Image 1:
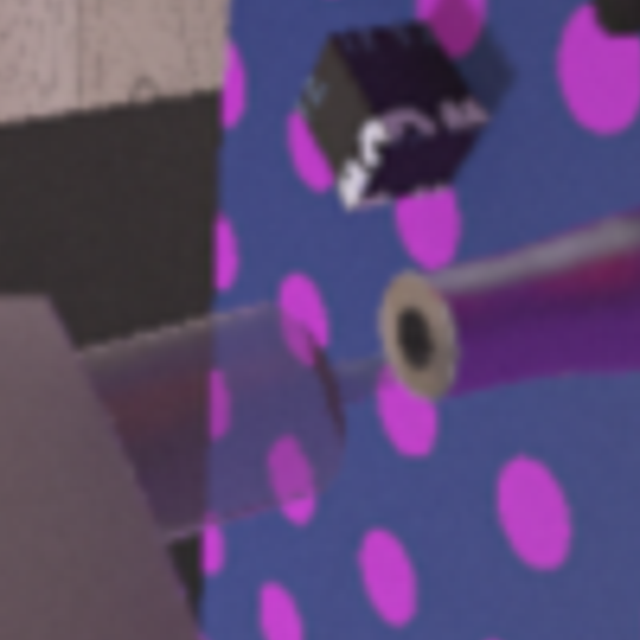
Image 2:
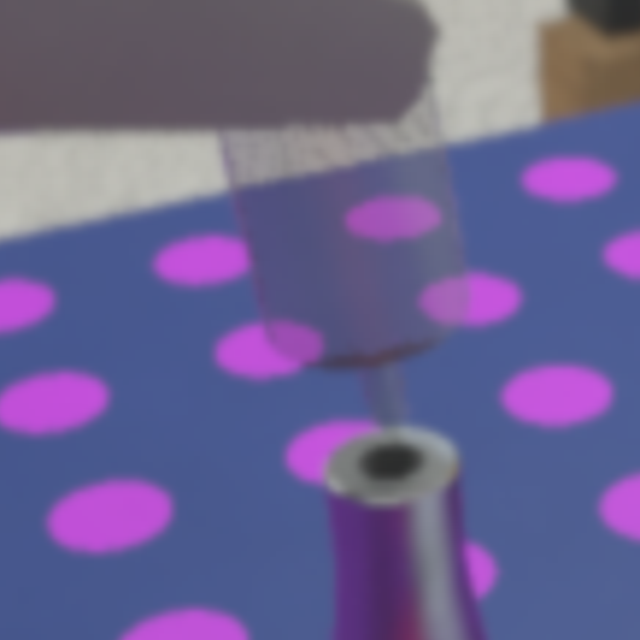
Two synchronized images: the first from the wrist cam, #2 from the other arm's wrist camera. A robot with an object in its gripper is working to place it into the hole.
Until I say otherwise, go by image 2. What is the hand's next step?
Swing the object's rear end 5° to the right, pivoting on its leading end. Move the object 4.5 mm toward the viewer. Then slide it straight in.
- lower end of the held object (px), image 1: [384, 371]
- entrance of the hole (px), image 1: [414, 338]
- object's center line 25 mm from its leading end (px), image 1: [165, 434]
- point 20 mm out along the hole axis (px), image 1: [229, 377]
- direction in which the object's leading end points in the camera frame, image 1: [0.90, -0.24, 0.37]
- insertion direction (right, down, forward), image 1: [0.94, -0.19, 0.30]
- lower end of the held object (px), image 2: [390, 419]
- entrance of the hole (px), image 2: [391, 461]
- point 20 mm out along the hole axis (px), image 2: [371, 269]
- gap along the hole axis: 1.9 mm
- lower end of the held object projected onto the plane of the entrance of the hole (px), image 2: [391, 436]
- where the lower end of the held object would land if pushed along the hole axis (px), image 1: [401, 368]
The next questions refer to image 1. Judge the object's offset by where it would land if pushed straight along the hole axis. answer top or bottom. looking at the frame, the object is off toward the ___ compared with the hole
bottom
